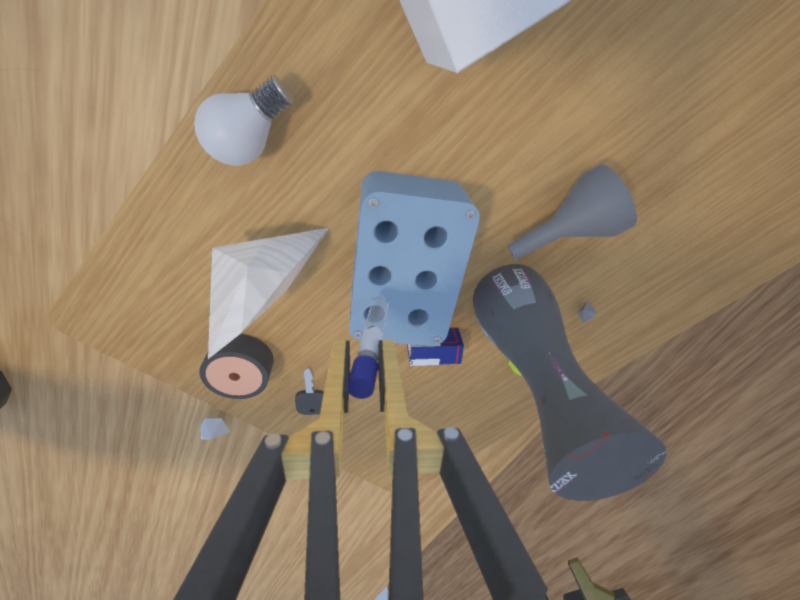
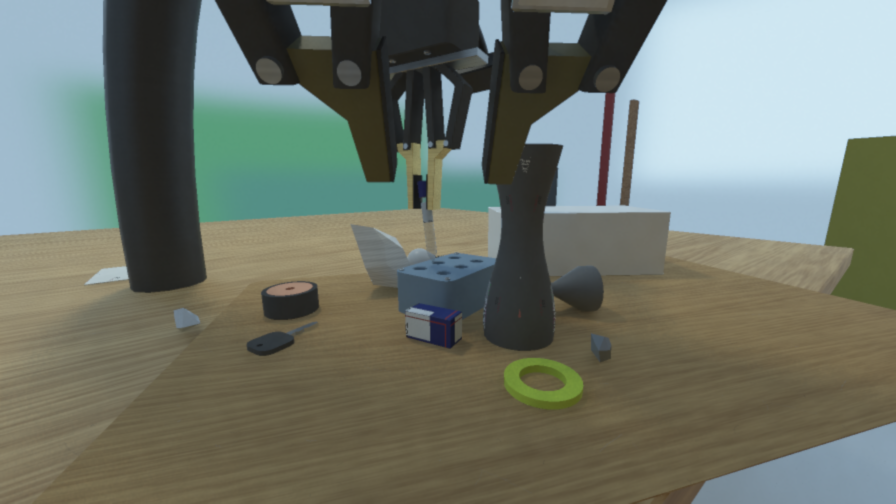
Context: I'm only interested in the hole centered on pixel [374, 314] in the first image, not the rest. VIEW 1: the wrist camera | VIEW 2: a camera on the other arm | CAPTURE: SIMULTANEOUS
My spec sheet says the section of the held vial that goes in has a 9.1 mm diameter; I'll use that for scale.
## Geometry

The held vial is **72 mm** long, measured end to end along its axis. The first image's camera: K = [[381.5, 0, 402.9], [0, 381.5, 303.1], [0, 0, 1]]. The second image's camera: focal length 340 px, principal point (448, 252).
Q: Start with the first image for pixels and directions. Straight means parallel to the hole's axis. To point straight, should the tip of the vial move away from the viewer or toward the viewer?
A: toward
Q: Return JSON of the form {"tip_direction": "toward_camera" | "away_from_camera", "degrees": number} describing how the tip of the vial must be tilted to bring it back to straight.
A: {"tip_direction": "toward_camera", "degrees": 4}
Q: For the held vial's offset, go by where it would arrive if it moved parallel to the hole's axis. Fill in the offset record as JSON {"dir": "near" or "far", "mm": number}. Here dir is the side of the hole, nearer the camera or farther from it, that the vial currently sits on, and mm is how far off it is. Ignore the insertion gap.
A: {"dir": "near", "mm": 14.5}
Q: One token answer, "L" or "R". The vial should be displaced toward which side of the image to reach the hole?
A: L
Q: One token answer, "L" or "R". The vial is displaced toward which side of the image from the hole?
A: R
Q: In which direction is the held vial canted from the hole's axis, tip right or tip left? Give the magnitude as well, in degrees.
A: 9° right
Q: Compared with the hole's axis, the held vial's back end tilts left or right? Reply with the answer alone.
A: left
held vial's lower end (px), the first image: (381, 296)
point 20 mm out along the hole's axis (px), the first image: (375, 336)
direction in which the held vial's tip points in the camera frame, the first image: [0.07, -0.51, 0.86]
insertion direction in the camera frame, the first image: [-0.09, -0.56, 0.82]
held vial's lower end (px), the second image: (433, 261)
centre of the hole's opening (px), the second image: (420, 268)
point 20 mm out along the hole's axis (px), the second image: (419, 245)
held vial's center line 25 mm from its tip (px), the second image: (429, 234)
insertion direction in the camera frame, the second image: [0.01, 0.98, 0.21]
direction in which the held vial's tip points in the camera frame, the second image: [0.11, 0.99, 0.08]
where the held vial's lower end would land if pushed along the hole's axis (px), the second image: (433, 265)
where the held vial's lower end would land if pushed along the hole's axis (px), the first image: (381, 293)
